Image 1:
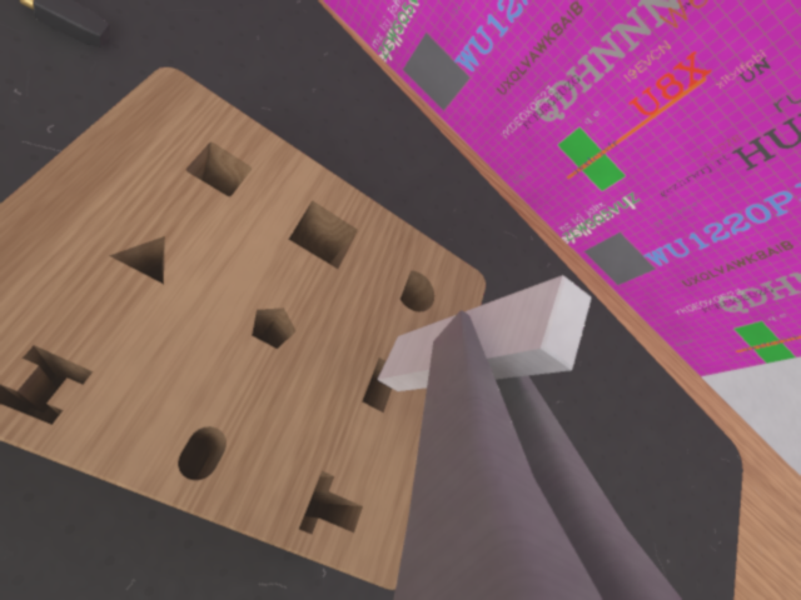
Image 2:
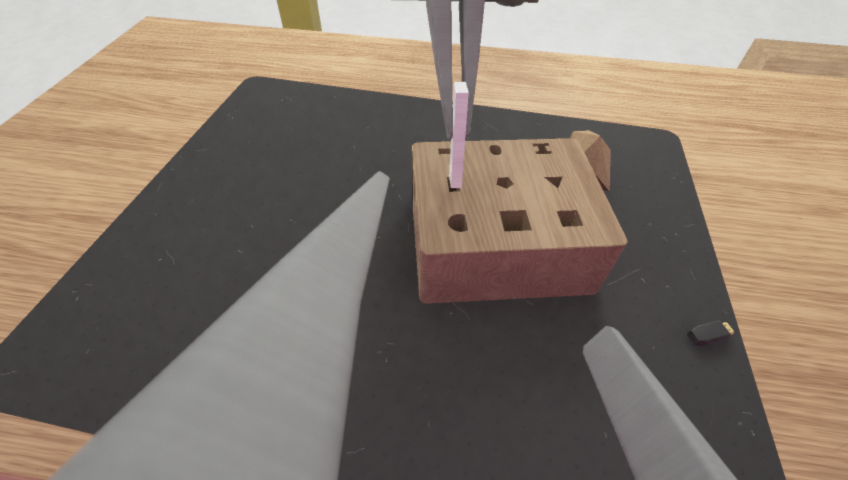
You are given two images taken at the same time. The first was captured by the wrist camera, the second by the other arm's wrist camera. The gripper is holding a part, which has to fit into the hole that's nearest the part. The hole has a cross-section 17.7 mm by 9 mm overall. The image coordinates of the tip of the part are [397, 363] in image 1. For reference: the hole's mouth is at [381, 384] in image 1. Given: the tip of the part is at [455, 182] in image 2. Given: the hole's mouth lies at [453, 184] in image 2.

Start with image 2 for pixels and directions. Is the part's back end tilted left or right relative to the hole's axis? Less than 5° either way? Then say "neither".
neither

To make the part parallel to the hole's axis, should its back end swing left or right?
Right

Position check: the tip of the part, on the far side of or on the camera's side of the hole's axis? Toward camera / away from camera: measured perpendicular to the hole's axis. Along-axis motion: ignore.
Camera's side

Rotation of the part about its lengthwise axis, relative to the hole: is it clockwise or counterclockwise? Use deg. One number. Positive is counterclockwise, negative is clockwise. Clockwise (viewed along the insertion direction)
-2

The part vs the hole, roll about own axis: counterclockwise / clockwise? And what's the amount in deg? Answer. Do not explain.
2° clockwise

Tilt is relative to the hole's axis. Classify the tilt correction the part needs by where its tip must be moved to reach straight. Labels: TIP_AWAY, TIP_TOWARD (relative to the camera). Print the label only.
TIP_AWAY

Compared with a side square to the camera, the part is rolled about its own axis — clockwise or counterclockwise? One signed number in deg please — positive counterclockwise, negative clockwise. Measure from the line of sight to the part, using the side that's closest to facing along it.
7
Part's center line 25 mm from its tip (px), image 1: [433, 354]
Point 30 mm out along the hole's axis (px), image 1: [426, 365]
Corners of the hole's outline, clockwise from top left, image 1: [379, 357], [399, 368], [383, 413], [361, 401]
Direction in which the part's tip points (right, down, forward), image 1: [-0.44, 0.23, 0.87]
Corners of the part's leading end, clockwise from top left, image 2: [449, 176], [458, 176], [460, 188], [451, 188]
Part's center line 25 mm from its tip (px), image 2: [456, 154]
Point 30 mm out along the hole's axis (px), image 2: [456, 154]
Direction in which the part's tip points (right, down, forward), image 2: [-0.01, 0.75, 0.67]
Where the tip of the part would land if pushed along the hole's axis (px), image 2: [454, 189]
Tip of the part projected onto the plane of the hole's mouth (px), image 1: [386, 368]

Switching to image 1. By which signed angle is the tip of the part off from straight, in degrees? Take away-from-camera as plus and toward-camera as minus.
+6°
